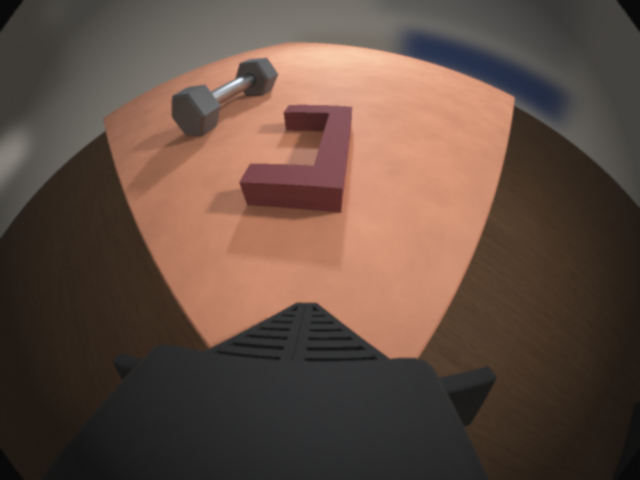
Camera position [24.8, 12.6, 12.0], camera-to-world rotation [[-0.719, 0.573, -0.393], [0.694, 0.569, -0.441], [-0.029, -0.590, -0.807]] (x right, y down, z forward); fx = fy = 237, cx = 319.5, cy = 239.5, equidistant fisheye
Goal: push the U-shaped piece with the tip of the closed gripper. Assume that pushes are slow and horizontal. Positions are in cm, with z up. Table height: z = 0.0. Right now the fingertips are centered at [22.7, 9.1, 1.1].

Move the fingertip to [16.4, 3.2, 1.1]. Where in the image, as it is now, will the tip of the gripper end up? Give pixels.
[316, 187]

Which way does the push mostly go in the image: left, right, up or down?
up

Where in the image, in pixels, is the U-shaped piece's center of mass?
[319, 144]

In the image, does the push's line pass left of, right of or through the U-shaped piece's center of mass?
Through it

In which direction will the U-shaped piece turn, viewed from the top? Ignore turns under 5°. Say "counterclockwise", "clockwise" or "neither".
neither

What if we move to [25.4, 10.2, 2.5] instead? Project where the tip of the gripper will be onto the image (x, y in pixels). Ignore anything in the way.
[272, 357]

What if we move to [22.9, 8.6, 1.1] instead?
[296, 303]
